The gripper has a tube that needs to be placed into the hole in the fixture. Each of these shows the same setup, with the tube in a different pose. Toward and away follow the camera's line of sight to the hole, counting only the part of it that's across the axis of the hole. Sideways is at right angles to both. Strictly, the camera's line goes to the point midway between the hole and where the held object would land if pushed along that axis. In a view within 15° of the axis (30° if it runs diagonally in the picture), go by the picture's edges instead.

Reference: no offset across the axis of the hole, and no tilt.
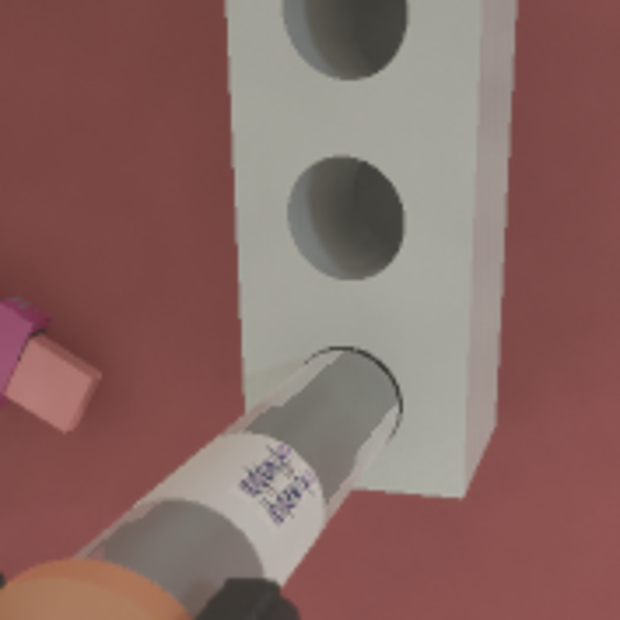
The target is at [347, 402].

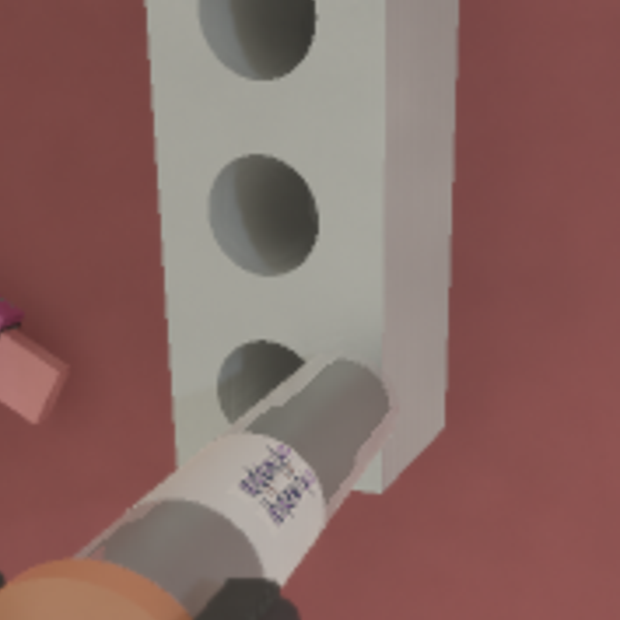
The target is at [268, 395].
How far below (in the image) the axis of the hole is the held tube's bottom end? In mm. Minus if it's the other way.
0.1

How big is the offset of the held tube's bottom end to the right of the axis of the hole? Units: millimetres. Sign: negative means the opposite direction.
18.7

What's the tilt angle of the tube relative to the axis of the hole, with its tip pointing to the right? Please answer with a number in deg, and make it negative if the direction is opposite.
-5

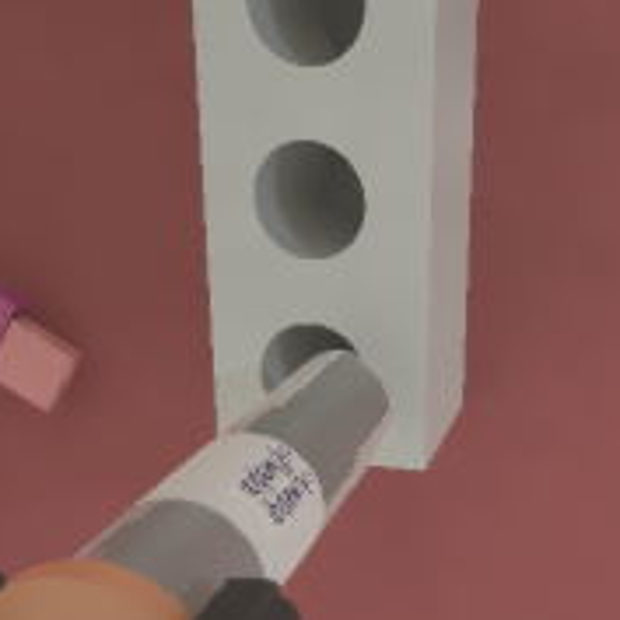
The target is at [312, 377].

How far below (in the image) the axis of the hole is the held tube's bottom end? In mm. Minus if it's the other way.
2.4

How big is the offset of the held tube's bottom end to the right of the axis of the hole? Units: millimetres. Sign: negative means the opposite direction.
10.3

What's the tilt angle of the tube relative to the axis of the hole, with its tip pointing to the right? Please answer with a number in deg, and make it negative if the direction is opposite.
0

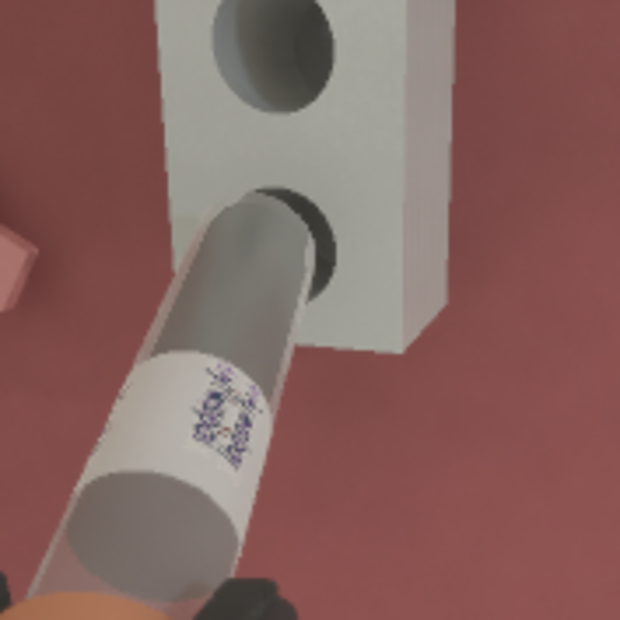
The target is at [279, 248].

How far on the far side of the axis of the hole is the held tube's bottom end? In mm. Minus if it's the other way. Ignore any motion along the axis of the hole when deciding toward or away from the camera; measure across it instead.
1.0

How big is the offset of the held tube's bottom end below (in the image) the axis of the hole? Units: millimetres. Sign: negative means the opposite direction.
-1.9

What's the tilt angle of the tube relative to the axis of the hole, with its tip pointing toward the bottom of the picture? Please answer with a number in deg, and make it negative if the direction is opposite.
-18

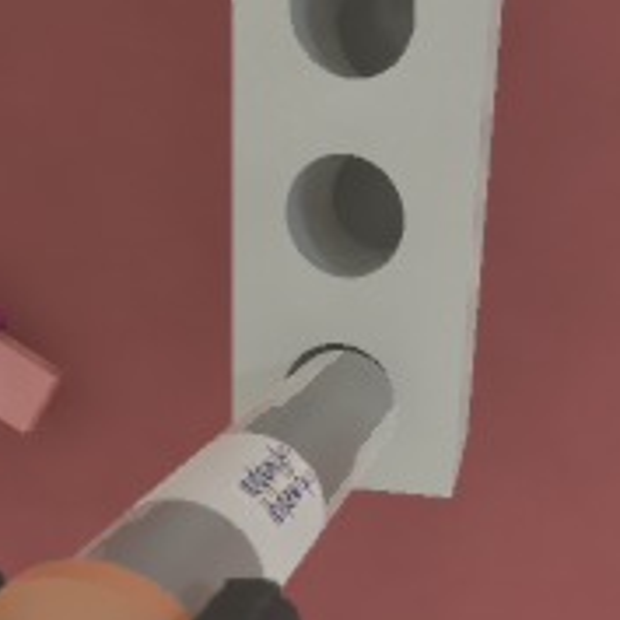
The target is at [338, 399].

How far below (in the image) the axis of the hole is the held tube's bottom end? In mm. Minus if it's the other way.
0.5

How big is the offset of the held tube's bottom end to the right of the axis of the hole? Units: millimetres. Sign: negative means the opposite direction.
1.7

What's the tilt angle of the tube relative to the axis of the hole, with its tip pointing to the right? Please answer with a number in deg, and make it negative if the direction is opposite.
5

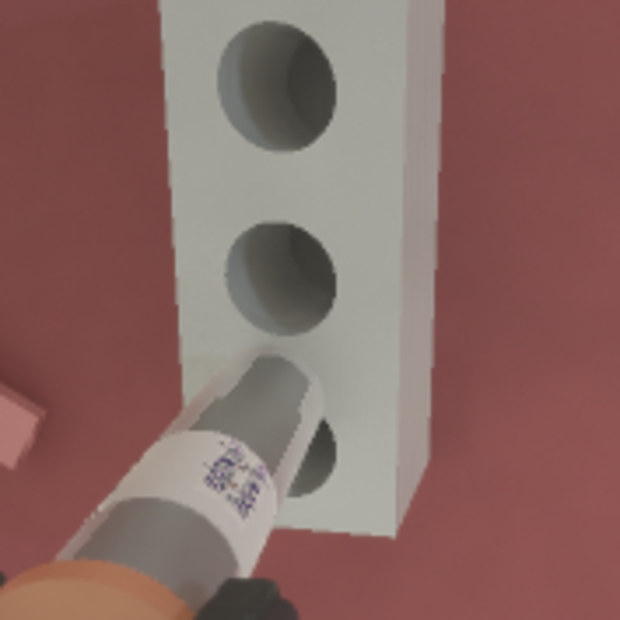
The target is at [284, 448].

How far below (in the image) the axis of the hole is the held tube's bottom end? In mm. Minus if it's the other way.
-14.3

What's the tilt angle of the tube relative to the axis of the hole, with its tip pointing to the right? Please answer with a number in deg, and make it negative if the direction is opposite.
-5

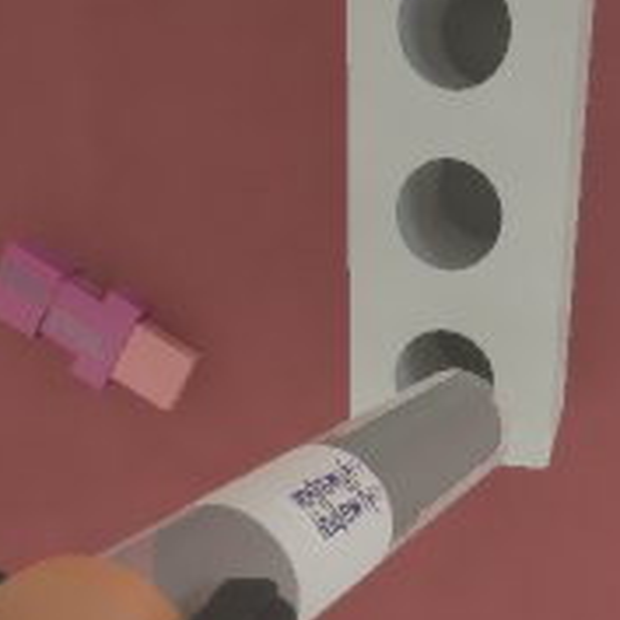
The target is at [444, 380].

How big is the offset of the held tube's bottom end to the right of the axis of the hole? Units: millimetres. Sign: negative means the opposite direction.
7.9

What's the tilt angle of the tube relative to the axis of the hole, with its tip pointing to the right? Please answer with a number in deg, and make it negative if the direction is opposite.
11

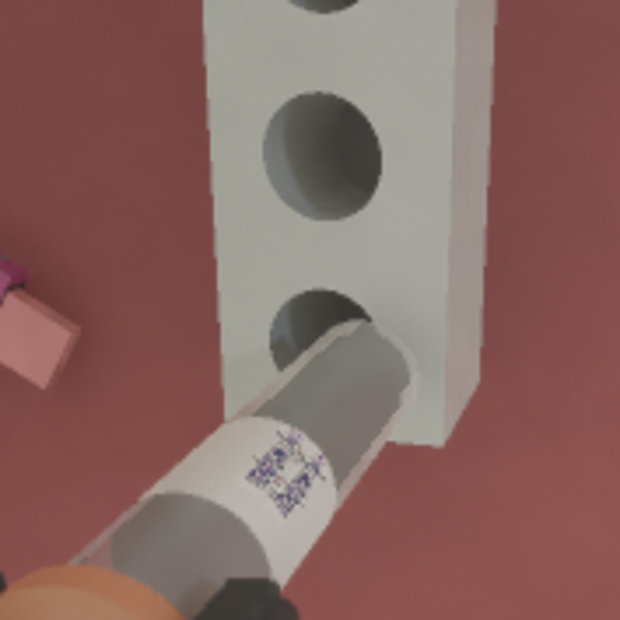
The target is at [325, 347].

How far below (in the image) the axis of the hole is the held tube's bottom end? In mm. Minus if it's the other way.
4.9

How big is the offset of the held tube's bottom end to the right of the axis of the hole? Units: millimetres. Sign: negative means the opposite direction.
8.8

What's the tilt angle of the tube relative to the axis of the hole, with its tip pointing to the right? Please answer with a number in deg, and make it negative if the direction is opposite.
2
